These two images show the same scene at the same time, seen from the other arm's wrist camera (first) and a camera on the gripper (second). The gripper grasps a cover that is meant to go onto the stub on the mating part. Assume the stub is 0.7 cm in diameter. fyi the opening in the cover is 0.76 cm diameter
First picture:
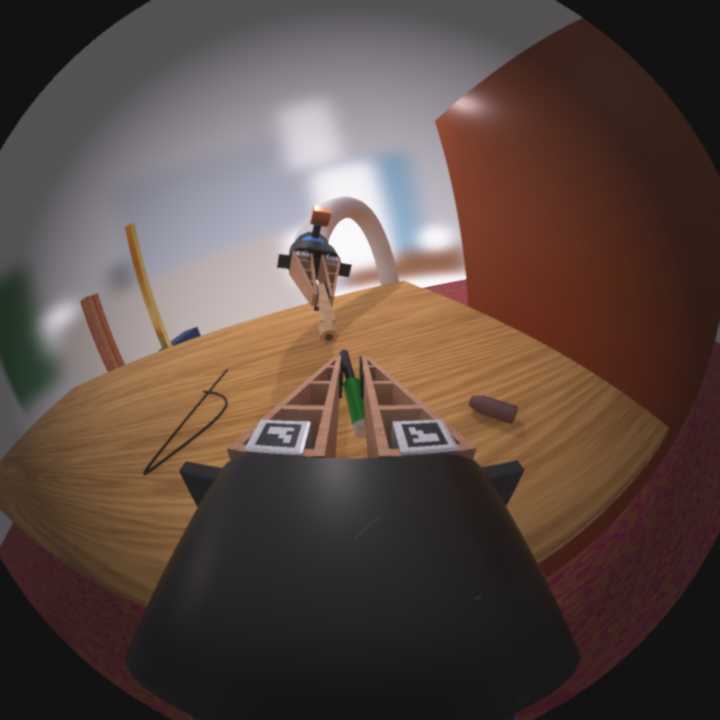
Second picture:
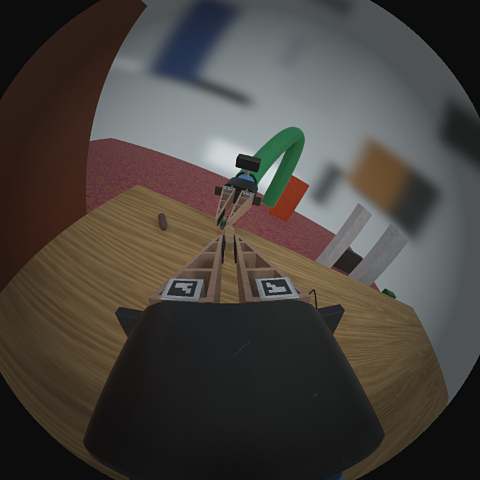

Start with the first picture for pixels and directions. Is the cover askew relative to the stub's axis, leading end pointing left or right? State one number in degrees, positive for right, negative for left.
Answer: -1
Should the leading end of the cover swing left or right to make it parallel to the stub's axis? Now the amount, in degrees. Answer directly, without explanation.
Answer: right, 1°
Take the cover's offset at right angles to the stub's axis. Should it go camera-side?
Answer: No.
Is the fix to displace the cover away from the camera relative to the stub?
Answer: Yes
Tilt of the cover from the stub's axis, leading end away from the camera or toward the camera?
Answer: away
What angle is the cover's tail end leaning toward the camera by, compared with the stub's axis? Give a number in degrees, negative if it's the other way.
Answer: 3
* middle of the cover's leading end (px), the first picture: [329, 337]
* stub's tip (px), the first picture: [343, 352]
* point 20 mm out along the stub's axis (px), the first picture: [340, 338]
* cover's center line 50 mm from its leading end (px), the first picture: [323, 305]
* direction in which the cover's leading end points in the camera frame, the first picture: [0.18, 0.68, -0.71]
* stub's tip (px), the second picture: [222, 227]
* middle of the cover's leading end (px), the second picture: [228, 230]
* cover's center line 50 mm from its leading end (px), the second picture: [228, 237]
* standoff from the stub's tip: 19 mm
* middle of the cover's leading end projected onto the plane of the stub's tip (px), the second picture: [228, 227]
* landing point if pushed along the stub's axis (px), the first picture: [332, 351]
